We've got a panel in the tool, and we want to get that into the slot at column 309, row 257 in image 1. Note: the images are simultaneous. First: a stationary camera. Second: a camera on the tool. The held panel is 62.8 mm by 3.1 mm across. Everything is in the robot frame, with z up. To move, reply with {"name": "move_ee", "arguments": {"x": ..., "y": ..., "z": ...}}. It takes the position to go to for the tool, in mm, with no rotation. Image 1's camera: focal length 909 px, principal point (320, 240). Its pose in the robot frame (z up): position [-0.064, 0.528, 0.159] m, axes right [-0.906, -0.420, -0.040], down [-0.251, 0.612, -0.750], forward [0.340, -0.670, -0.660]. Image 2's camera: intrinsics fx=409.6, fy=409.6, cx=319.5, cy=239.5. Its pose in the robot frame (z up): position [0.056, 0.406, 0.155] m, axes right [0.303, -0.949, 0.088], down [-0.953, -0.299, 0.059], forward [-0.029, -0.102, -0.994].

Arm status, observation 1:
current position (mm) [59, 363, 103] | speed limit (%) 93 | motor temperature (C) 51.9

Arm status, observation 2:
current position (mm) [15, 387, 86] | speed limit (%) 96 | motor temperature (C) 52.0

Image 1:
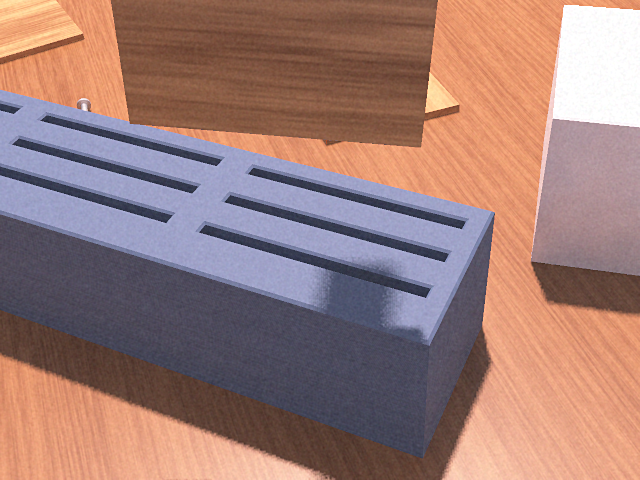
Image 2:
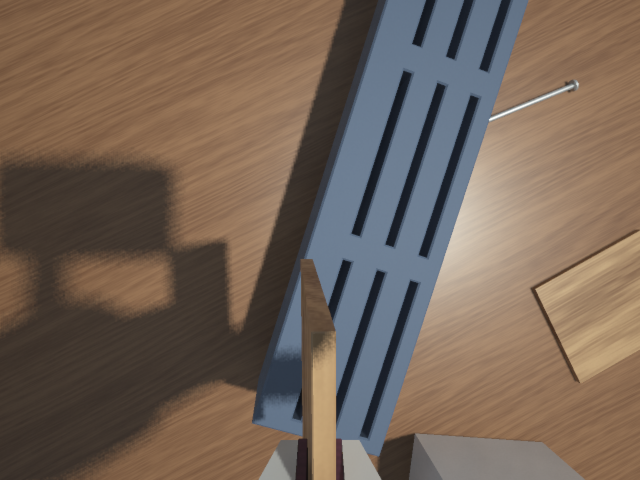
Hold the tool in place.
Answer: {"name": "move_ee", "arguments": {"x": 15, "y": 387, "z": 86}}

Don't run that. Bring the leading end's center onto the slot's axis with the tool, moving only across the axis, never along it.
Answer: {"name": "move_ee", "arguments": {"x": 13, "y": 378, "z": 86}}

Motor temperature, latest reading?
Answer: 52.0 C
